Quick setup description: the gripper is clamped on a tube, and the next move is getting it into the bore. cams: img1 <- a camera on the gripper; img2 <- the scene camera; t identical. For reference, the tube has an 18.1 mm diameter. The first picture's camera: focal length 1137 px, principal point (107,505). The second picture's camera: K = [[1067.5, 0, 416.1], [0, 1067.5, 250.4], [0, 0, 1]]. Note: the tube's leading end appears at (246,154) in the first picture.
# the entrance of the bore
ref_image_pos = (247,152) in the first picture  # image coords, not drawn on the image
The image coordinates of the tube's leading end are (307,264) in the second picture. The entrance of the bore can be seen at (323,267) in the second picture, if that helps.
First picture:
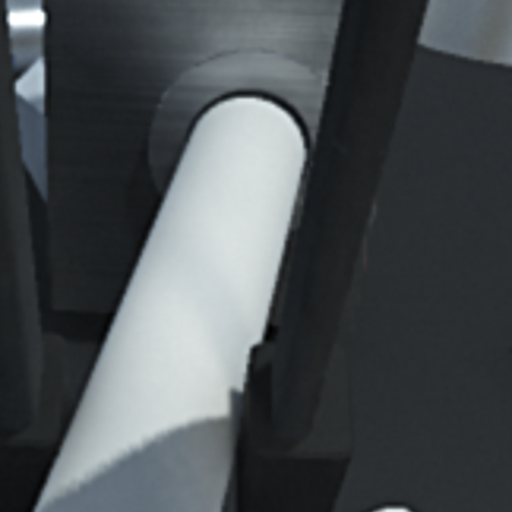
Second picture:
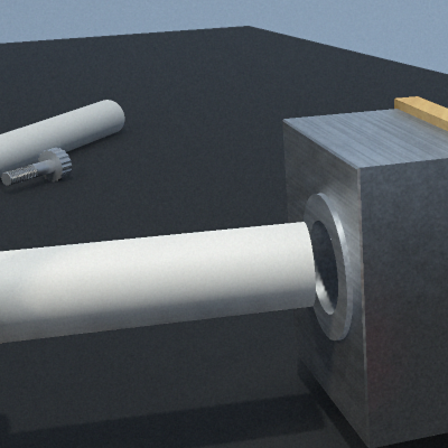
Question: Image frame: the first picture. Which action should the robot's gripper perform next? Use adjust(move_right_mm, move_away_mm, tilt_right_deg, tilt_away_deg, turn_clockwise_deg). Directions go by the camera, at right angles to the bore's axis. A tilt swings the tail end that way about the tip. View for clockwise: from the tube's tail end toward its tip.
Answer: adjust(0.1, 1.2, 6, 0, 0)
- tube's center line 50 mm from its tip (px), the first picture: (189,328)
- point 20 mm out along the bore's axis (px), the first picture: (243,211)
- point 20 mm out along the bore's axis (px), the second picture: (231,280)
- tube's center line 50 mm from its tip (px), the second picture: (61,290)
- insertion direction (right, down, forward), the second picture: [0.93, -0.13, 0.35]
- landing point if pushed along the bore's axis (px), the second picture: (323,261)
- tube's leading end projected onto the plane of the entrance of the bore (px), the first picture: (246,145)
